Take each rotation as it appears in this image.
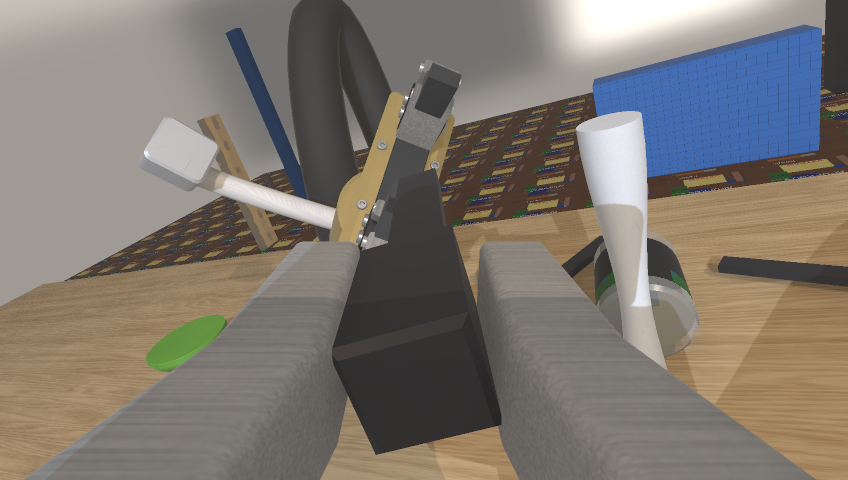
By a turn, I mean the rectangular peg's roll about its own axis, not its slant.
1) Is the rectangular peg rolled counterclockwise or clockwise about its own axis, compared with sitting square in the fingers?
counterclockwise
